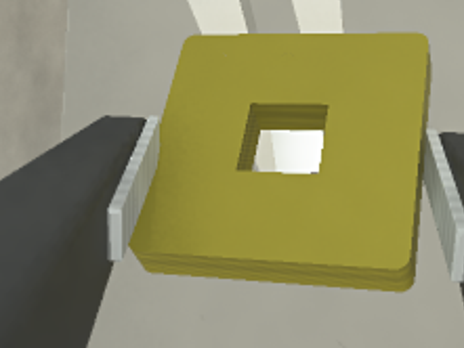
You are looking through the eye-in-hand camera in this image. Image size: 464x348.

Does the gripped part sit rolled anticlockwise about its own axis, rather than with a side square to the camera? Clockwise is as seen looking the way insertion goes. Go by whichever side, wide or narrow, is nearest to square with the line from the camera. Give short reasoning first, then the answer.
Across its leading end, its midline runs from (170, 158) to (424, 168)
Square to the camera, that would run from (169, 205) to (415, 120)
So it's rolled about 25° clockwise
Final answer: No

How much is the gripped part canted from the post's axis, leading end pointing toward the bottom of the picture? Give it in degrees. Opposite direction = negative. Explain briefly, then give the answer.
Leading end at (292, 163)
10 mm back along its center line: (278, 123)
If it were straight, that would be at (284, 164)
The difference has a component of 41.1 px toward the top of the picture
At about 7.54 px/mm, that's 41.1 / 7.54 = 5.5 mm
Its tail end leans asin(5.5 / 10) = 33° that way, so its leading end points toward the bottom of the picture
Final answer: 33

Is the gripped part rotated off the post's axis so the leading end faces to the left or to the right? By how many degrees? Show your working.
Leading end at (292, 163)
10 mm back along its center line: (278, 123)
If it were straight, that would be at (284, 164)
The difference has a component of 7.5 px to the left
At about 7.49 px/mm, that's 7.5 / 7.49 = 1.0 mm
Its tail end leans asin(1.0 / 10) = 6° that way, so its leading end points to the right
Final answer: Right, 6°

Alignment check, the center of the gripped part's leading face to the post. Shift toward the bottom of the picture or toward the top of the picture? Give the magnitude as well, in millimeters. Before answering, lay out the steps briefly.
Leading end at (292, 163), post at (298, 148)
Gap along the axis ≈ 15.1 mm
Pushed straight on, it lands at (301, 162)
Its miss has a component of 13.8 px toward the bottom of the picture
Scale that way ≈ 6.32 px/mm
Offset = 13.8 / 6.32 = 2.2 mm
Final answer: Up, 2.2 mm

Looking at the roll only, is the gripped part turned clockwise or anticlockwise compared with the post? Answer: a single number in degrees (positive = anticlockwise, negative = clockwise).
-12

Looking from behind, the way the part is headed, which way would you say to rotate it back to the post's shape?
Counterclockwise.

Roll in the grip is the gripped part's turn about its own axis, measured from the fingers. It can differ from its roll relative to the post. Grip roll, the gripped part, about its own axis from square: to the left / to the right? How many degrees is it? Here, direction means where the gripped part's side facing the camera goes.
Left, 7°
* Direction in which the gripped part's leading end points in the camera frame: [0.24, 0.61, 0.76]
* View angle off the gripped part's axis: 34°
